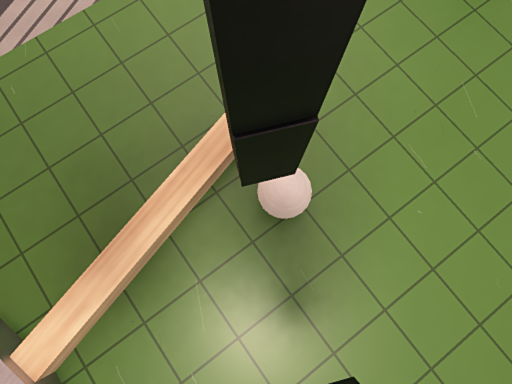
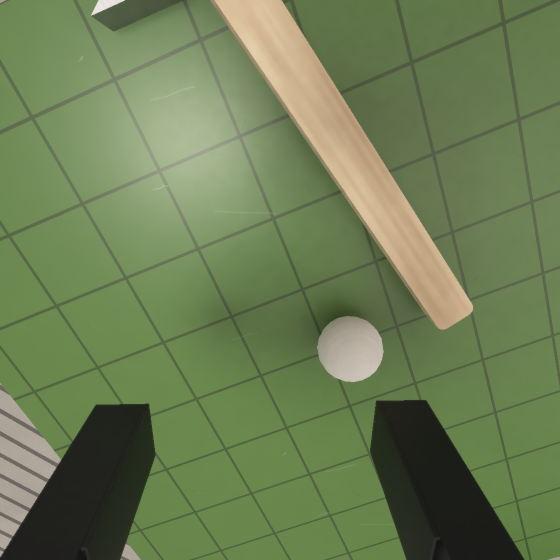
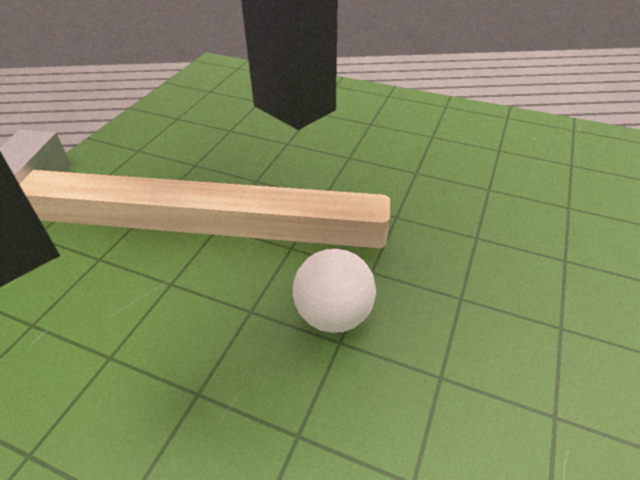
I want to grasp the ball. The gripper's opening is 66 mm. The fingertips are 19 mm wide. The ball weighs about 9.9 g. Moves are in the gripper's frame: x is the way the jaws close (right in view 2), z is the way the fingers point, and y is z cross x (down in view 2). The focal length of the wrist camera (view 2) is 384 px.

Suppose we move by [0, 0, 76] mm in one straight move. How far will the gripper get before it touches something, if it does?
About 57 mm

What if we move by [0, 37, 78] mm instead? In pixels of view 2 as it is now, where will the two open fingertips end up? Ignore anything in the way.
[200, 379] and [326, 377]

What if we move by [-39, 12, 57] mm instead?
[100, 361] and [249, 360]

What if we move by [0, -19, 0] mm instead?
[145, 375] and [379, 372]

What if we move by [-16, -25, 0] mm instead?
[82, 356] and [323, 354]
